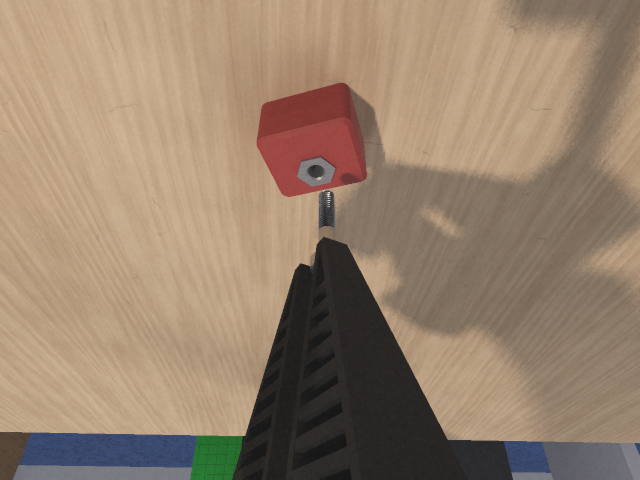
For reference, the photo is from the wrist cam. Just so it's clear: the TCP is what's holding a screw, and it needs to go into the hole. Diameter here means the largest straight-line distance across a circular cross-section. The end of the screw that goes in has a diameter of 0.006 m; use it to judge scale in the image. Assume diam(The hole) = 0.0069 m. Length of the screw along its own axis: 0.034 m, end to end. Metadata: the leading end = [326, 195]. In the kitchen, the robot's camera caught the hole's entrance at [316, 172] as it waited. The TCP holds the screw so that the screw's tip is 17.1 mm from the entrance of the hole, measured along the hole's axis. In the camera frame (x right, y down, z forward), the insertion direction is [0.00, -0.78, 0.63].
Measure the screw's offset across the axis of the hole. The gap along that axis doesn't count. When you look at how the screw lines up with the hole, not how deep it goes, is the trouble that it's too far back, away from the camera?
No
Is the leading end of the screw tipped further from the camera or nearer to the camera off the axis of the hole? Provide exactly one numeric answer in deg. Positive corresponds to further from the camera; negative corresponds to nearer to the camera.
0
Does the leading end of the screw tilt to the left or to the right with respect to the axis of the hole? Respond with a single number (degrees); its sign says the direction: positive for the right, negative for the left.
0
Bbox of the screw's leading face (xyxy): [318, 189, 334, 200]
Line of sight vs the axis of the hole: 42°
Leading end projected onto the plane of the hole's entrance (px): [326, 164]
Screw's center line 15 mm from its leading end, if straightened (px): [326, 225]
